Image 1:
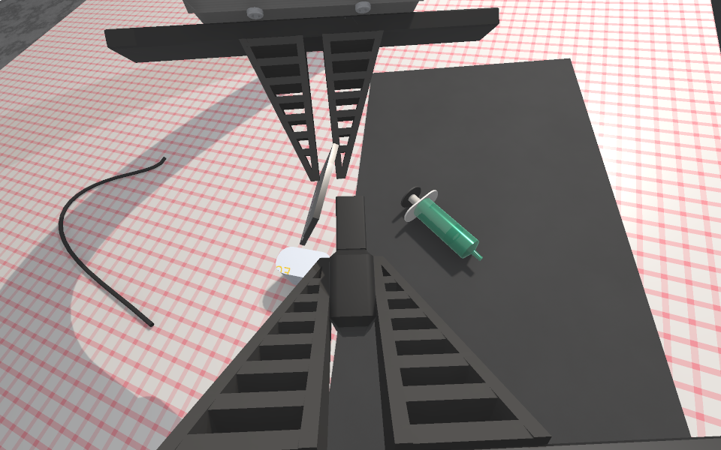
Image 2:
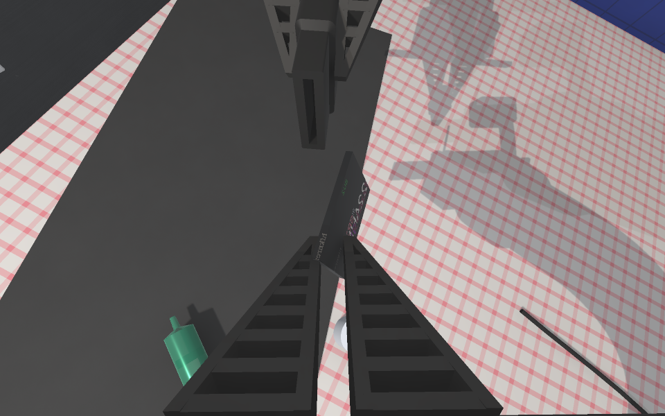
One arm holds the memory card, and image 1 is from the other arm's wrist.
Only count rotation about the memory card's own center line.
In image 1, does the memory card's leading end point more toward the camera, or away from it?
toward
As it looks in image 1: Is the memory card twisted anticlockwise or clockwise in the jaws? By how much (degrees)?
clockwise, 19 deg
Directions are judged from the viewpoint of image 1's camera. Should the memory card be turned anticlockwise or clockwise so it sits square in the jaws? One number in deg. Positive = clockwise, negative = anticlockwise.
-19
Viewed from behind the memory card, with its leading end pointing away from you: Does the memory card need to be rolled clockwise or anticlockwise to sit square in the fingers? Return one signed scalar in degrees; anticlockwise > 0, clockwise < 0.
-19
